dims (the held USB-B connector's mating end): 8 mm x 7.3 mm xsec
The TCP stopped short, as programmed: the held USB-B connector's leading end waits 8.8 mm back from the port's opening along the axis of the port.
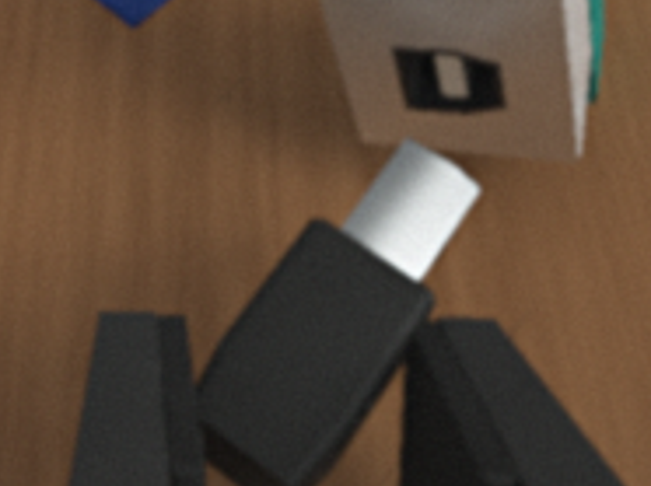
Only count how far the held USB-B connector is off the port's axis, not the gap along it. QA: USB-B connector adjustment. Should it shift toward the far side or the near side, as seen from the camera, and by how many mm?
Near side, 2.6 mm
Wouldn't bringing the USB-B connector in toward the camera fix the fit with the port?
Yes
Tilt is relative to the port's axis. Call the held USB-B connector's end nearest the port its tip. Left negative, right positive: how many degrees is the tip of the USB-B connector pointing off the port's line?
21°
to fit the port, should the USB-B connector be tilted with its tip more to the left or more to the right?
left
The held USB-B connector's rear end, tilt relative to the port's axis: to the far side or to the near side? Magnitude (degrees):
0°
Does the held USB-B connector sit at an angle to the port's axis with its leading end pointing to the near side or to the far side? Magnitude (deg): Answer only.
0°
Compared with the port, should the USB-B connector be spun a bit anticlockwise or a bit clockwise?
anticlockwise
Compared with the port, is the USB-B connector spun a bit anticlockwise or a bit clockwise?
clockwise
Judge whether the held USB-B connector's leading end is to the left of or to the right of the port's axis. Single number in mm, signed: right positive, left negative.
0.4
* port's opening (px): (450, 82)
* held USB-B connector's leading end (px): (437, 178)
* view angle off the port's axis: 55°
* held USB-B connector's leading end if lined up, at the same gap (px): (435, 162)
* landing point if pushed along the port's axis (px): (451, 99)
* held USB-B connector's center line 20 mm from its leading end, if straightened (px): (400, 386)
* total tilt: 21°
